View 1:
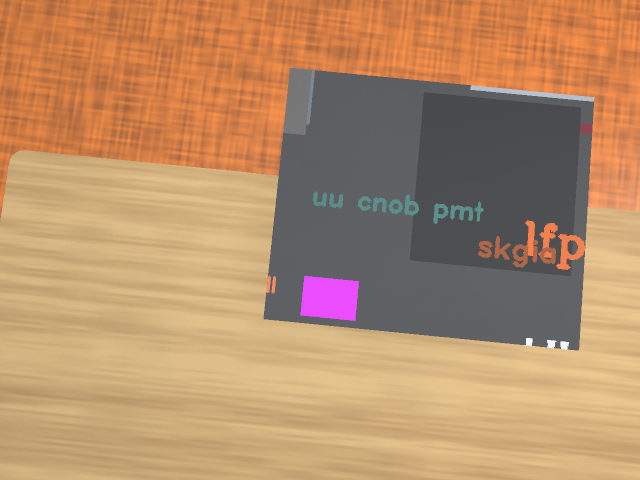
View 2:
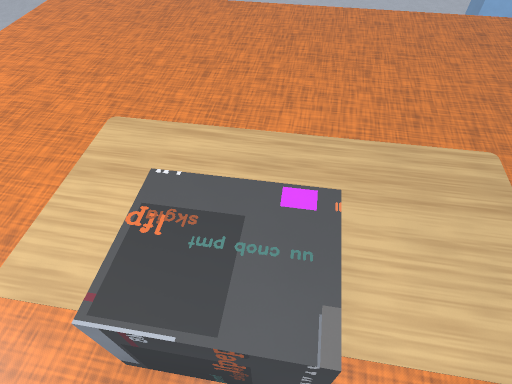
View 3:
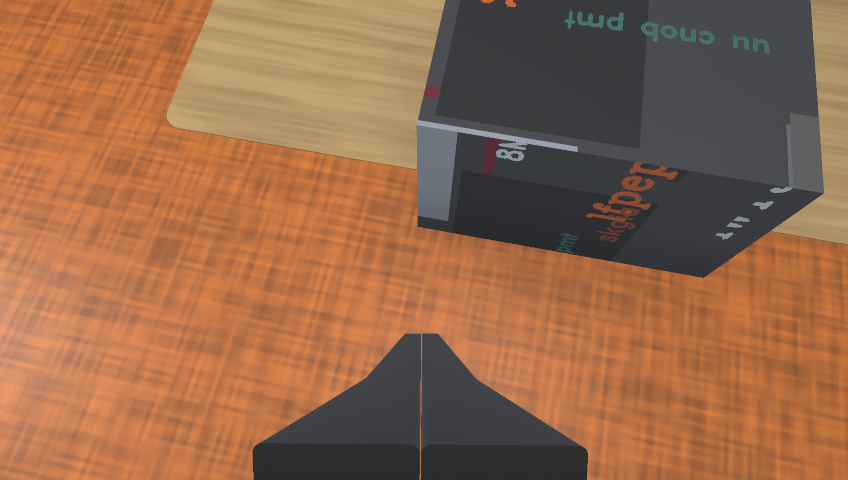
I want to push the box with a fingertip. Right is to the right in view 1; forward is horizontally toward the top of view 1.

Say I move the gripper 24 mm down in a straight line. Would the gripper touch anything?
No.
